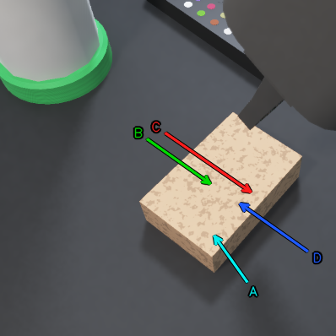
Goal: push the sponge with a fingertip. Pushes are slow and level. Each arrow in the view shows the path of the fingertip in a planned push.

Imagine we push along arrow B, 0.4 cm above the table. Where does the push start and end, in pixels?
From (147, 139) to (209, 183)

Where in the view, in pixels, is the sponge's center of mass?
(224, 188)

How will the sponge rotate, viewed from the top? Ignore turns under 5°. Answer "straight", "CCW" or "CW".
straight
